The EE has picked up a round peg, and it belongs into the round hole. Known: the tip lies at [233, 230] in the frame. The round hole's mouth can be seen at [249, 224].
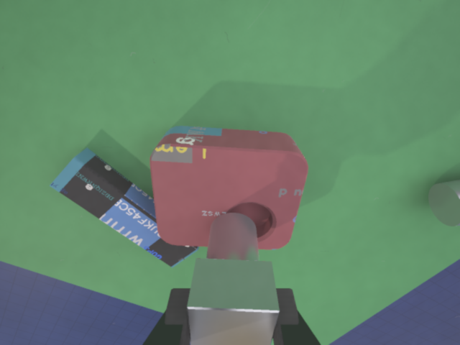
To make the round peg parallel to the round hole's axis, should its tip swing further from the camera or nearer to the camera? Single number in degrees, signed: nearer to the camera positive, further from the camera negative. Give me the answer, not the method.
0
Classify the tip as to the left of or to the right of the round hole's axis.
left
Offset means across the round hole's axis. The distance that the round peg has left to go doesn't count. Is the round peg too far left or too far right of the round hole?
left
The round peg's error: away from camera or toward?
Away from the camera.
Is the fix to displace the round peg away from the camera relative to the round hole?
No
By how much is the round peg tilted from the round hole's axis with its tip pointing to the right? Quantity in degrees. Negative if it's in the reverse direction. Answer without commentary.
1
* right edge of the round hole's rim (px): [273, 223]
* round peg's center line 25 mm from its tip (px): [232, 263]
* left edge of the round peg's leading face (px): [210, 231]
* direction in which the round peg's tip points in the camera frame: [0.02, -0.51, 0.86]
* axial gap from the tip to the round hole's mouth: 2.0 mm
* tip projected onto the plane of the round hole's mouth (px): [233, 228]
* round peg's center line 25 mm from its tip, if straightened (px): [233, 263]
